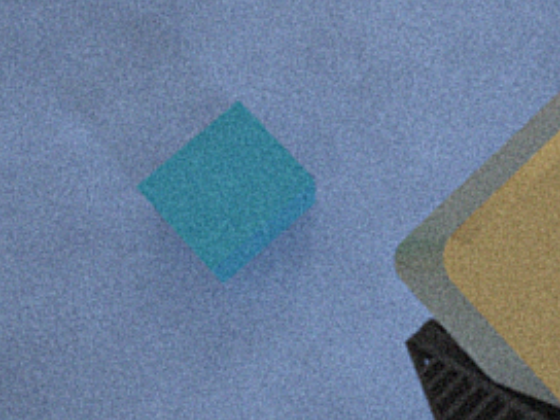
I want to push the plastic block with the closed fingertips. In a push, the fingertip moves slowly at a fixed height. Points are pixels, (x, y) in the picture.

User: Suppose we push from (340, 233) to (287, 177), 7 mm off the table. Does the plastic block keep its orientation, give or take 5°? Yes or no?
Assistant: No
